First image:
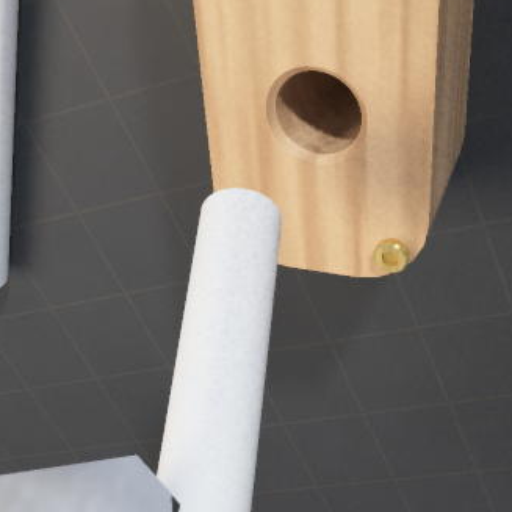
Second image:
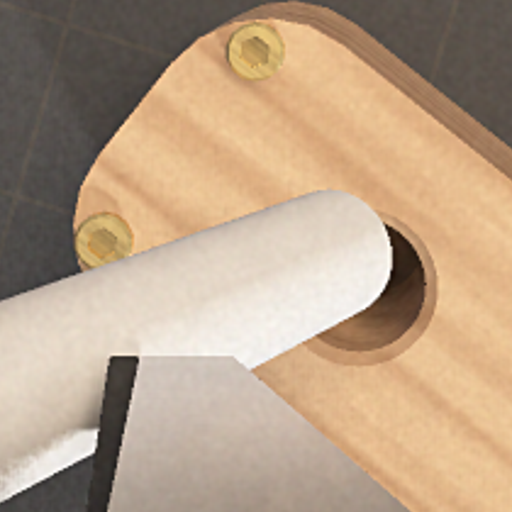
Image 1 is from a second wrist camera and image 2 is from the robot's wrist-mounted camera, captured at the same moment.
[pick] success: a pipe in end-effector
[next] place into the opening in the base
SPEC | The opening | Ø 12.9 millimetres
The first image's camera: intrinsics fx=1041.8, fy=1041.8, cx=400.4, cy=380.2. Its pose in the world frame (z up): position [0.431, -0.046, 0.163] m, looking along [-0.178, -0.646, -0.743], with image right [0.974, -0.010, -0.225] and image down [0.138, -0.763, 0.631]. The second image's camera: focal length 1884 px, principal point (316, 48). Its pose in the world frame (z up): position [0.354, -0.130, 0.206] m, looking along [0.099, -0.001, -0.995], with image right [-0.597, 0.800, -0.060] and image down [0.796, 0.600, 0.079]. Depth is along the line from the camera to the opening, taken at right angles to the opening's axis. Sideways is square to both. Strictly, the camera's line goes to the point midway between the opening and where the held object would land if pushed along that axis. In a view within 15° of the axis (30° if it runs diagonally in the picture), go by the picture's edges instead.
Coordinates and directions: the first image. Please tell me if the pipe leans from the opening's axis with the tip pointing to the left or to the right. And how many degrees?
18.3° left

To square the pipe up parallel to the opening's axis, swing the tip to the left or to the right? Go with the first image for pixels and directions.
right

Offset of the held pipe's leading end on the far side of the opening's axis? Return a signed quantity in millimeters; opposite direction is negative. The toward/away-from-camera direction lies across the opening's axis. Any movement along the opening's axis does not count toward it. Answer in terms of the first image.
7.1

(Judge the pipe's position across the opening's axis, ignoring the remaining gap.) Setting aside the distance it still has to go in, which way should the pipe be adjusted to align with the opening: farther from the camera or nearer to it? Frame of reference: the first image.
Nearer

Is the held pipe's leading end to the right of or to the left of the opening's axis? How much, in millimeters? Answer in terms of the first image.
1.1 mm left

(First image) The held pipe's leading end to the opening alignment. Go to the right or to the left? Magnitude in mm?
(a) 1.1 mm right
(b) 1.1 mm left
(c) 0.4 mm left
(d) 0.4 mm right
a

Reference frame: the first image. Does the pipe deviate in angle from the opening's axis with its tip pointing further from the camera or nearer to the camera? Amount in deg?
7.2° nearer

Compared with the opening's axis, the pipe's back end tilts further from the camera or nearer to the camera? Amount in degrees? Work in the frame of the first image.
7.2° further
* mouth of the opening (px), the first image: (316, 116)
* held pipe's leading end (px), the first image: (241, 216)
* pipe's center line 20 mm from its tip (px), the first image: (225, 337)
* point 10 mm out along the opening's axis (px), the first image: (295, 149)
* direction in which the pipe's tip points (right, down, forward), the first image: [0.02, -0.83, 0.56]
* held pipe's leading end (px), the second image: (331, 253)
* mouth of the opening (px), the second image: (357, 287)
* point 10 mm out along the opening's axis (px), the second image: (353, 310)
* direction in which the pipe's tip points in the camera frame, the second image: [0.39, -0.07, 0.92]
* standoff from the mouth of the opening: 20.0 mm
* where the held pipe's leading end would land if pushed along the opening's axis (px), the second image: (342, 213)
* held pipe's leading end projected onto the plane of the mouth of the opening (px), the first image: (287, 147)

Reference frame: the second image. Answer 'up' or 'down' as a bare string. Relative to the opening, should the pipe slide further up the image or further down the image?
down

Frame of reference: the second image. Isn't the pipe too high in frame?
Yes

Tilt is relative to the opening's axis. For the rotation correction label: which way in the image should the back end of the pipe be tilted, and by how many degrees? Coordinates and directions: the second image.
Right, 19.6°
